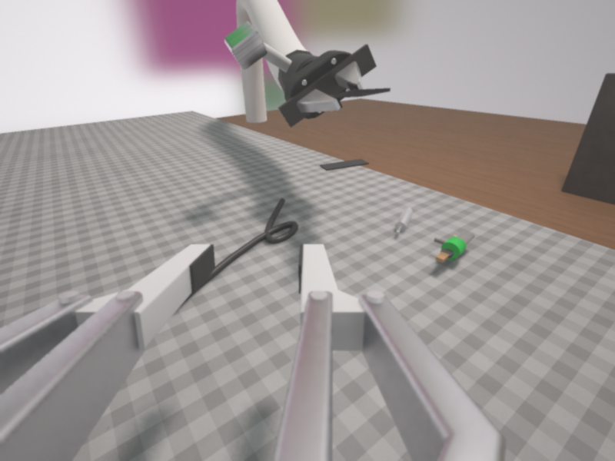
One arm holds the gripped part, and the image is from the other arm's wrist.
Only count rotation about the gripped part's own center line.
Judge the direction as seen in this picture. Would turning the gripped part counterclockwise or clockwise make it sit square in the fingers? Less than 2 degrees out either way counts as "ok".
counterclockwise

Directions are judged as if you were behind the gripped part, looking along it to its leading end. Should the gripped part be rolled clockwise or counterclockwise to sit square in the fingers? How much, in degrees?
clockwise, 31 degrees
